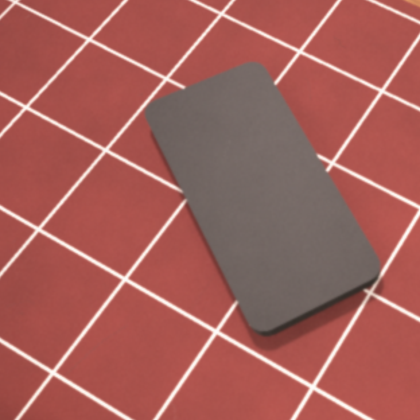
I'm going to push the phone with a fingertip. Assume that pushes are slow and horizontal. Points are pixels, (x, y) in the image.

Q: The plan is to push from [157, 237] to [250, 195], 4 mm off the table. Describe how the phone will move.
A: It slides along with almost no turn.
